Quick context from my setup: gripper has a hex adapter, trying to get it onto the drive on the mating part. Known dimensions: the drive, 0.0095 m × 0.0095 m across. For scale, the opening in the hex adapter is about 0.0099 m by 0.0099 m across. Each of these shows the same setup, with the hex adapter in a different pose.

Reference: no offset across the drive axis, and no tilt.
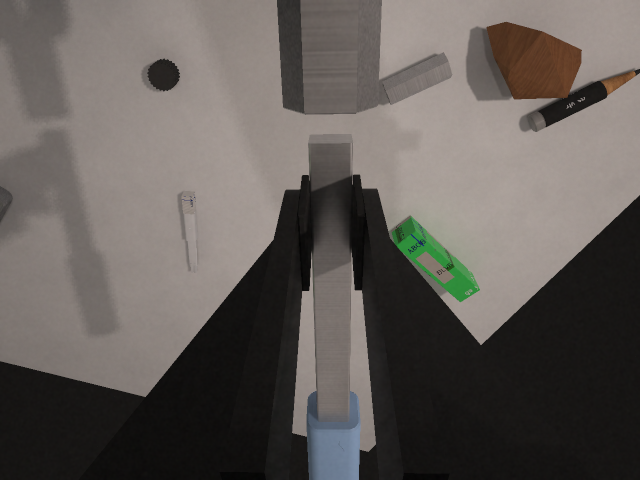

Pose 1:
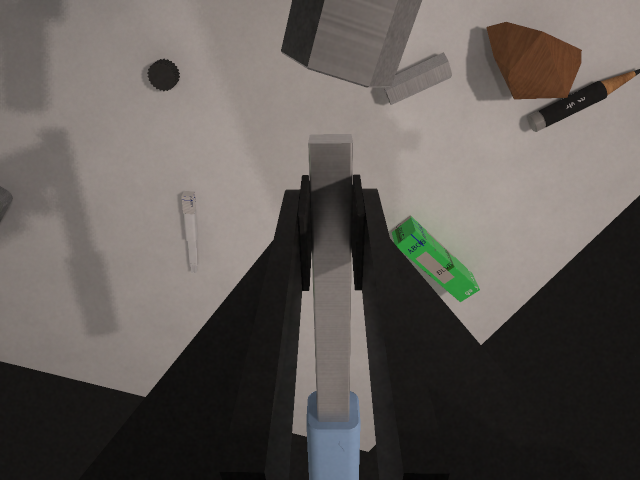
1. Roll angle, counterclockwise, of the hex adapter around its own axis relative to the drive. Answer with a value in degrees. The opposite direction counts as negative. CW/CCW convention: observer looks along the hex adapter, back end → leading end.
1
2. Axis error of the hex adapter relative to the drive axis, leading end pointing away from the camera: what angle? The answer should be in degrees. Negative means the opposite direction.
4
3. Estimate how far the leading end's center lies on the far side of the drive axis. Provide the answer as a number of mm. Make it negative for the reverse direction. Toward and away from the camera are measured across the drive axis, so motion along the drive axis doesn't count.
-13.6
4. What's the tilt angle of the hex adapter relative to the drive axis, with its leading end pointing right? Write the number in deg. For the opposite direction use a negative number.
-18
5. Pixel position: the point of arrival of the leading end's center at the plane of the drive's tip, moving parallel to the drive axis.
(336, 153)

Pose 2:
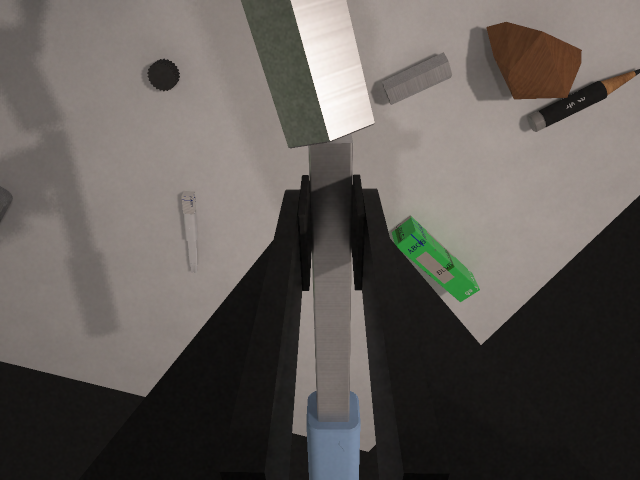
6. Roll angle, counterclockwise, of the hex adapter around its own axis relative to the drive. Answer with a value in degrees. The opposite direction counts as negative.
28
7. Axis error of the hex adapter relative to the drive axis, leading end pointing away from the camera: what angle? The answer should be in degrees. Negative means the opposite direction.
-1
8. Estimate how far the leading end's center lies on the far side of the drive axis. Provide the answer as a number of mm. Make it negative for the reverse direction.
-5.1
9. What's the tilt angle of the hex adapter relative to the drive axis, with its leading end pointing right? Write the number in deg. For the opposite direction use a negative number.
15
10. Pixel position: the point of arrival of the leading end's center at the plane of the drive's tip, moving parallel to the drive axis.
(331, 143)
